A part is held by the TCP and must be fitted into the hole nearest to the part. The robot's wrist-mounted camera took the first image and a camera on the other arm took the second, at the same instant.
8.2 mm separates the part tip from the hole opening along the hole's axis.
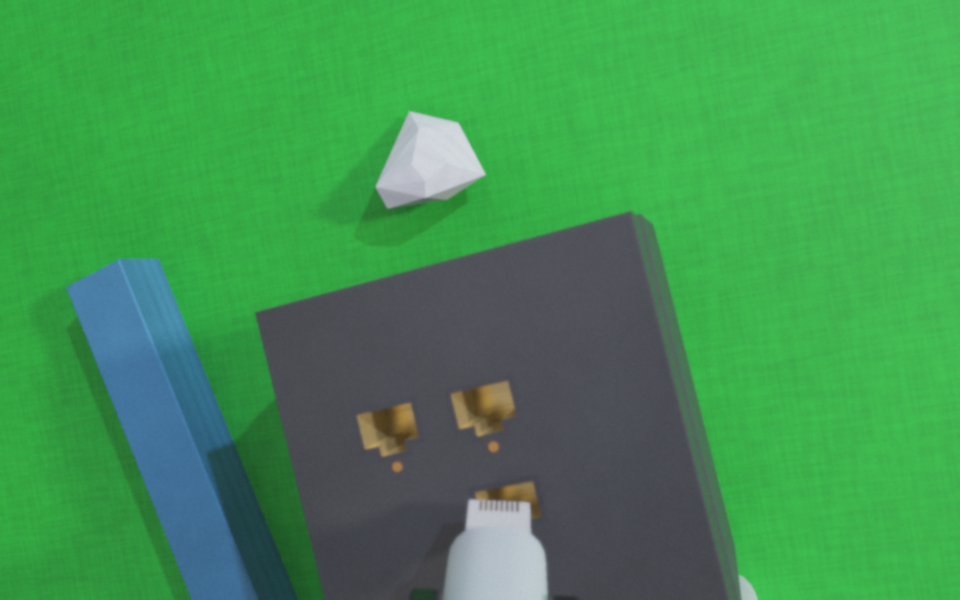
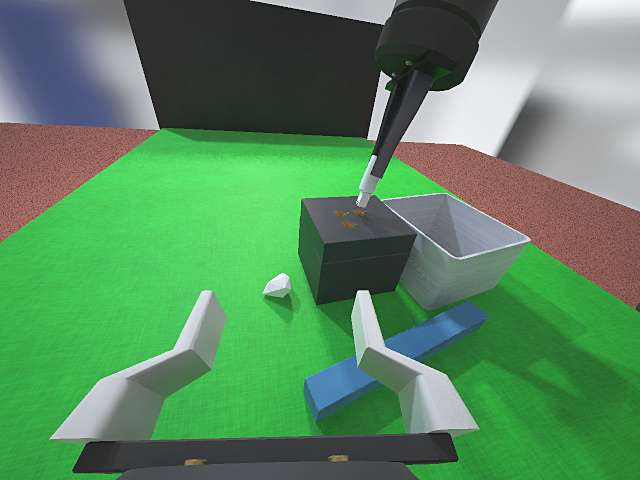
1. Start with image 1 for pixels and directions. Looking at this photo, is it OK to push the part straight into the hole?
No. Tilt the part's back end 11.4 degrees left and 13.8 degrees up in the image, pivoting on its leading end. Turn it 18.3 degrees counterclockwise, as seen from its back end. Then slide it straight in.
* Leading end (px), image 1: (498, 515)
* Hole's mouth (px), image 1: (508, 504)
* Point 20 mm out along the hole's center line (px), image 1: (484, 534)
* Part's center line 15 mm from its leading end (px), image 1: (496, 560)
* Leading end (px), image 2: (359, 205)
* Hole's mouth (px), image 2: (358, 212)
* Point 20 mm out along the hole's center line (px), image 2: (362, 194)
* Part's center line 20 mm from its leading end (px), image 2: (367, 186)
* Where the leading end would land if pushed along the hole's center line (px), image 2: (358, 212)
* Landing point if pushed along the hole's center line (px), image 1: (507, 504)
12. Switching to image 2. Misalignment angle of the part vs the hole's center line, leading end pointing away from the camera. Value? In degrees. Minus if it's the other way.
-15.1
